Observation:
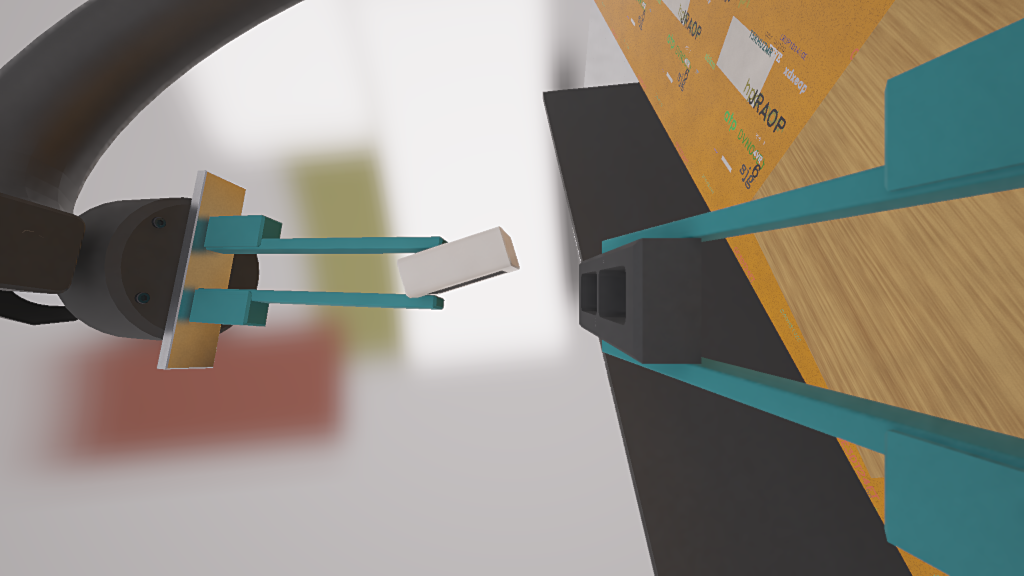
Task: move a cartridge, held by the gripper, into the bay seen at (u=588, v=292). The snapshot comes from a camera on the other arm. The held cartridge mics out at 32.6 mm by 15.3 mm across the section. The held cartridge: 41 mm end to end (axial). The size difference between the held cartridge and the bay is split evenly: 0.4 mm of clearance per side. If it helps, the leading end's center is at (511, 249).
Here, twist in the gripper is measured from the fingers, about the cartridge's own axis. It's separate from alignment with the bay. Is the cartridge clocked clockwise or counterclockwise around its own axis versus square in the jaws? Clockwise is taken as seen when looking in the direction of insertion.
clockwise
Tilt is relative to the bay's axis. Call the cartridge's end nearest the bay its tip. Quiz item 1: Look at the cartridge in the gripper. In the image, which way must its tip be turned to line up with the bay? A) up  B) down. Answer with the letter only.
B
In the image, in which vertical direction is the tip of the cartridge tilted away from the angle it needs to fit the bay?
Up
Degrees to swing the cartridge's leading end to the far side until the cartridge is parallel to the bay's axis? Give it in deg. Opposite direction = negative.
6
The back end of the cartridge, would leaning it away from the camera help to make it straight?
No
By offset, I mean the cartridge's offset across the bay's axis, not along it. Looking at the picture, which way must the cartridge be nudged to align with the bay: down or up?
Down
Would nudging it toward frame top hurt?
Yes
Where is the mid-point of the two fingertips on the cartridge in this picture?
(443, 273)
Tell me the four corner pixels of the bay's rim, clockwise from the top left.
(581, 274), (597, 270), (597, 316), (581, 310)
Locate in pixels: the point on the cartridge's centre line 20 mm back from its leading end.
(464, 264)
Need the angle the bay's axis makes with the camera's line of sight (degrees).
79
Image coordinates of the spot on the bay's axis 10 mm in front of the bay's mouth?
(563, 292)
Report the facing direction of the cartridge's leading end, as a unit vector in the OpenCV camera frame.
[0.95, -0.29, -0.12]
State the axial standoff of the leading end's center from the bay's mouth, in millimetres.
30.6
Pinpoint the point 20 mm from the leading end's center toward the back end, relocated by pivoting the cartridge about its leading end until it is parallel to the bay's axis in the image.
(461, 249)
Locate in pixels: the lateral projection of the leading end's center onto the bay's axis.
(511, 292)
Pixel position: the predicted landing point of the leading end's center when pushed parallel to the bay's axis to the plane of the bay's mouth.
(588, 249)
